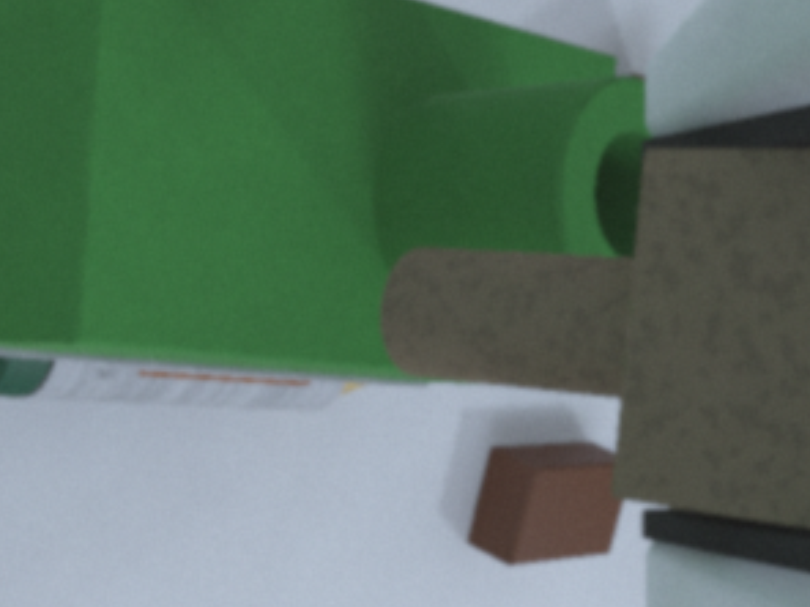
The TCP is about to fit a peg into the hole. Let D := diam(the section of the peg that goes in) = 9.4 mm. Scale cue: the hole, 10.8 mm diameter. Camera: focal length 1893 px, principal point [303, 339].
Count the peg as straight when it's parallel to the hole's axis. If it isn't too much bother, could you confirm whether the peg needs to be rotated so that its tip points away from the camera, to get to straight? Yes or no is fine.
Yes
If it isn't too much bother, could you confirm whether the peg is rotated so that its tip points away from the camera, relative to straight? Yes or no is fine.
No
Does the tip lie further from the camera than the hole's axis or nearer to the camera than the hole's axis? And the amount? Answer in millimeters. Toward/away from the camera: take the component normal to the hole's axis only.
27 mm nearer
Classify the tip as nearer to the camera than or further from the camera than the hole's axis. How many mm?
27 mm nearer
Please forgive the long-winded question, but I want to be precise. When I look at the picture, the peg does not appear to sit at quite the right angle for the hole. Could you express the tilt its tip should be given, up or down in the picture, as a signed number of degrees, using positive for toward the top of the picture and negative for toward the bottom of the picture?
-4°
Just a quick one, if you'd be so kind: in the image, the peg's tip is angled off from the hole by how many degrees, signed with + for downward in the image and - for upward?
-4°
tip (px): [421, 311]
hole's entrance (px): [634, 195]
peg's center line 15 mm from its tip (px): [598, 326]
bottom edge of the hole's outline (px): [635, 261]
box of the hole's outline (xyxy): [594, 129, 672, 261]
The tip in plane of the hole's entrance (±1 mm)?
yes
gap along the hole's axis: 1 mm
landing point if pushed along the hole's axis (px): [415, 311]
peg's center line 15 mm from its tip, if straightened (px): [589, 312]
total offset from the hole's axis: 28 mm
